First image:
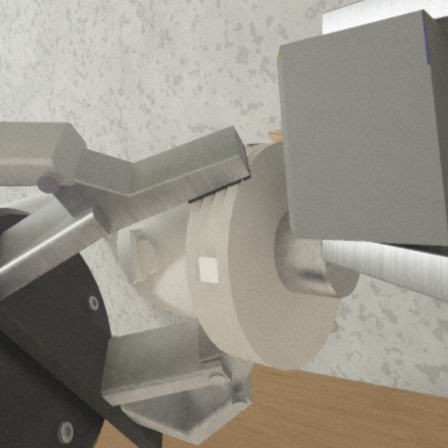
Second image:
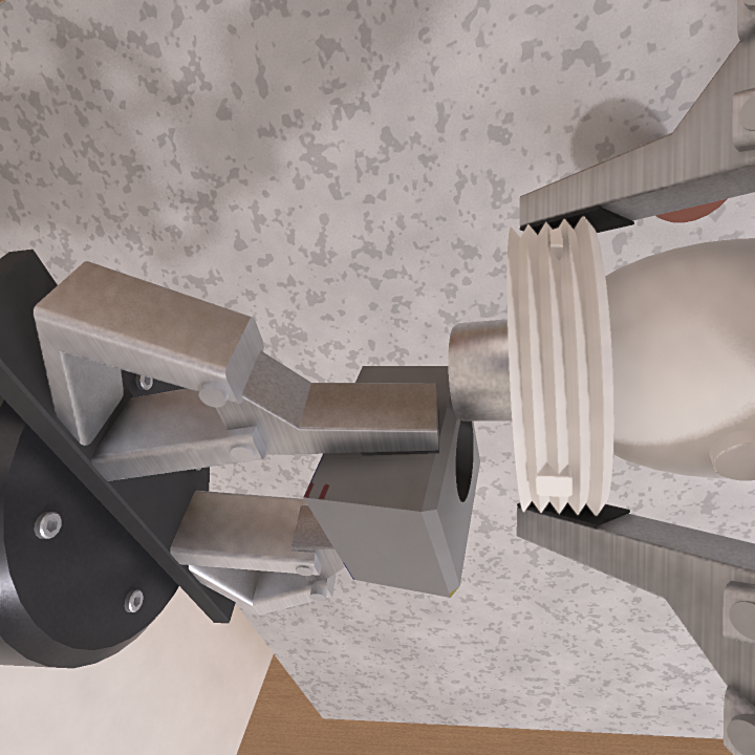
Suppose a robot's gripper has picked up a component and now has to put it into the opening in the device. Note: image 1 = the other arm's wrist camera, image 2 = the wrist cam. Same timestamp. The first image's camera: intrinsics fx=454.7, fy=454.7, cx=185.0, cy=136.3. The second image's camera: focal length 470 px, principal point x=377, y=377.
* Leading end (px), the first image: x=343, y=252
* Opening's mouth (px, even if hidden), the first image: x=331, y=151
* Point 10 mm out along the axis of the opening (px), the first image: x=290, y=155
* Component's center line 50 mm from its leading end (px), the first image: x=181, y=242
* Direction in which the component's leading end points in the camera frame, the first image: [0.72, -0.11, -0.68]
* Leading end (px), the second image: x=457, y=372
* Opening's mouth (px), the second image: x=465, y=456
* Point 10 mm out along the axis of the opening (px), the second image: x=511, y=459
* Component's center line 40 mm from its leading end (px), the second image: x=692, y=361
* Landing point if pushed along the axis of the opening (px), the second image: x=453, y=372
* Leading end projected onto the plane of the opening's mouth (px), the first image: x=347, y=253
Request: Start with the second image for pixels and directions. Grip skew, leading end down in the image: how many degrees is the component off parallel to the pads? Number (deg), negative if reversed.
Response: 3
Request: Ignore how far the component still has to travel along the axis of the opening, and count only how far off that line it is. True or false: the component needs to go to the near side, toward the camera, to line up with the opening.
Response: False
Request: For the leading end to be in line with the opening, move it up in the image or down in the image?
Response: Down
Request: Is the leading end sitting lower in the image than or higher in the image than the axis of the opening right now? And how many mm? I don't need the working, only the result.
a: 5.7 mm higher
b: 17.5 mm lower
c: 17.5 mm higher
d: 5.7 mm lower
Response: c
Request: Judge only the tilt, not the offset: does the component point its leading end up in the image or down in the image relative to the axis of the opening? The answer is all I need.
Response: Down
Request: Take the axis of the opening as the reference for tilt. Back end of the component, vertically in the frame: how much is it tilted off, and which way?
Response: 3°, up
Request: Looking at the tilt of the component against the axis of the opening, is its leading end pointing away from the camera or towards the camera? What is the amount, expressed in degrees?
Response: Towards, 2 degrees
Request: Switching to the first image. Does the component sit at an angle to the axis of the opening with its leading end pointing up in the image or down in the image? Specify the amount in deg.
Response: Up, 1 degree
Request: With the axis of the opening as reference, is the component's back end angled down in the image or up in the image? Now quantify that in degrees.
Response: Down, 1 degree
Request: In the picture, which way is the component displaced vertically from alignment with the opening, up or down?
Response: Down
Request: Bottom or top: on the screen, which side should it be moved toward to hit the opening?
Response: top
